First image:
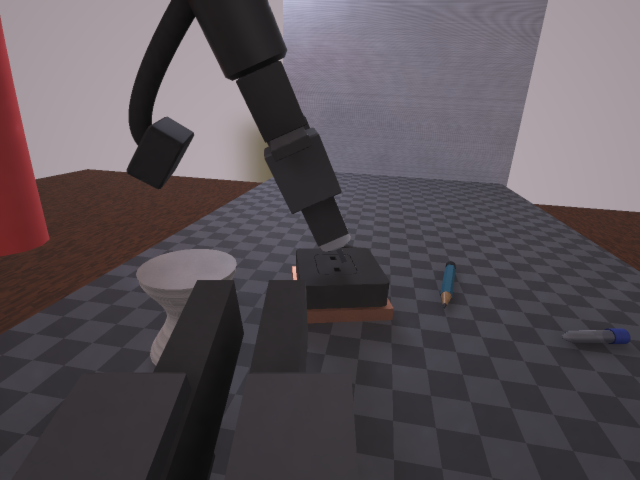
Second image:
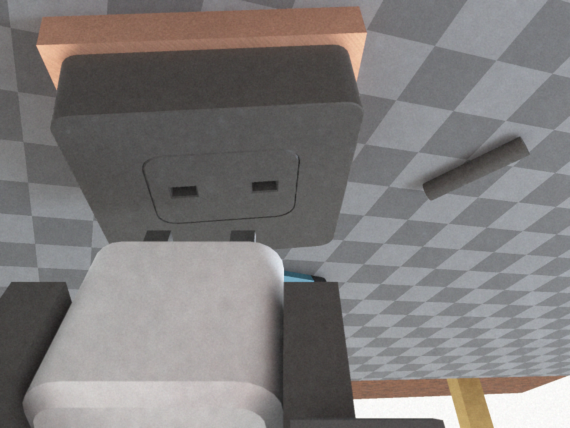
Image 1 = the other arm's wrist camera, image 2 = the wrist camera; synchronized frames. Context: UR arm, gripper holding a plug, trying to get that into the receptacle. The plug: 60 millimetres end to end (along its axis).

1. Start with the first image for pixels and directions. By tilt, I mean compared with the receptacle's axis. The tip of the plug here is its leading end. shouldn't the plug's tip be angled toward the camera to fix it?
yes

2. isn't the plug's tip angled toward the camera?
no

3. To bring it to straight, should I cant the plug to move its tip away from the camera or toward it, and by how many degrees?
Tip toward the camera, 12.0°

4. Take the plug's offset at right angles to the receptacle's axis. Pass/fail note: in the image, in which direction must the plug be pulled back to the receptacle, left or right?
Left

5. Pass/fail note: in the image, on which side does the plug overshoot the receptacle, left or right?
Right

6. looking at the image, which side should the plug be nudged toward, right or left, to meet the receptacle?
left

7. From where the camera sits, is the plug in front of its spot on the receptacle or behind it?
in front

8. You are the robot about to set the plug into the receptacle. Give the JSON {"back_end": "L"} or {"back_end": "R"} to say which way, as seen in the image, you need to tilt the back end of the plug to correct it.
{"back_end": "R"}

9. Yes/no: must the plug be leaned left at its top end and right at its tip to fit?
no
